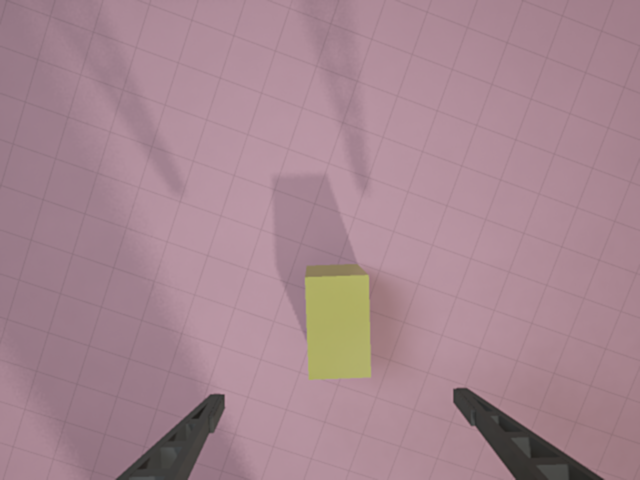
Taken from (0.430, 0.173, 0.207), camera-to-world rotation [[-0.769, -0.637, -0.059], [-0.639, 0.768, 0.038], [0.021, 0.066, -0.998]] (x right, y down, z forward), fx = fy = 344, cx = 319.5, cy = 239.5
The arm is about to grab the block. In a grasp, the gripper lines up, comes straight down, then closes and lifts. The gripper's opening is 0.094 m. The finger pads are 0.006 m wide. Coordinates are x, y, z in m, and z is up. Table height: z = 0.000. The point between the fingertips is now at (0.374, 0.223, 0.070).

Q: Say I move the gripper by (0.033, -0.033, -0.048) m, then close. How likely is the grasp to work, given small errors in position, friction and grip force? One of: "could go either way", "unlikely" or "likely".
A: could go either way
